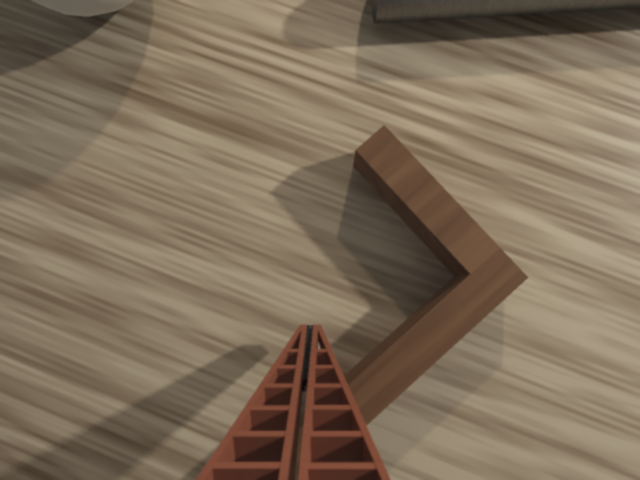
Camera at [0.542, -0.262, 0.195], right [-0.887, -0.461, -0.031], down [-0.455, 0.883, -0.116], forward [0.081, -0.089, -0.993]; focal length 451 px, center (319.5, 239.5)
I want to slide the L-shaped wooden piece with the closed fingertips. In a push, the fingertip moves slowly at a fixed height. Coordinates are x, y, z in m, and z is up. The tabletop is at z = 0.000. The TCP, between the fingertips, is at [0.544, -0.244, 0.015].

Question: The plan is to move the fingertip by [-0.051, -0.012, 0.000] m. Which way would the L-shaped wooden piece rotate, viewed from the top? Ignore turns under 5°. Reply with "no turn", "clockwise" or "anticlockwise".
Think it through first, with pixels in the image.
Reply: The push goes from [310, 330] to [442, 364].
In the image, it goes mostly right.
The center of mass is at [402, 307].
The push's line passes below the center of mass.
Pushing right, below the center of mass, turns it counterclockwise.
Answer: anticlockwise

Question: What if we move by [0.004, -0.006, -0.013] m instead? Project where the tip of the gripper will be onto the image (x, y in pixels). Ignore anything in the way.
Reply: [309, 309]
